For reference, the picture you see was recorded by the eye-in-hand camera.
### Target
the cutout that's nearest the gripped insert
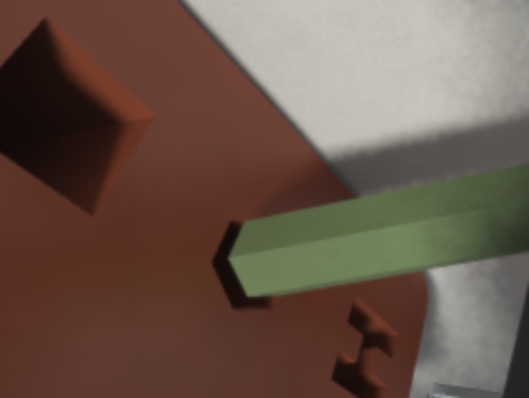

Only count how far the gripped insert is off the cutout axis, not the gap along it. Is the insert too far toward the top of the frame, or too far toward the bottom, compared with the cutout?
Too far toward the top

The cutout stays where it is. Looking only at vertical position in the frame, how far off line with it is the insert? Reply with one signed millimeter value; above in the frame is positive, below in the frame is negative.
+1 mm

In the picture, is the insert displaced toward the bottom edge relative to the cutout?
No

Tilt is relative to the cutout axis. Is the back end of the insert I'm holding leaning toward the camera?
Yes.

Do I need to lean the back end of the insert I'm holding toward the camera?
No.
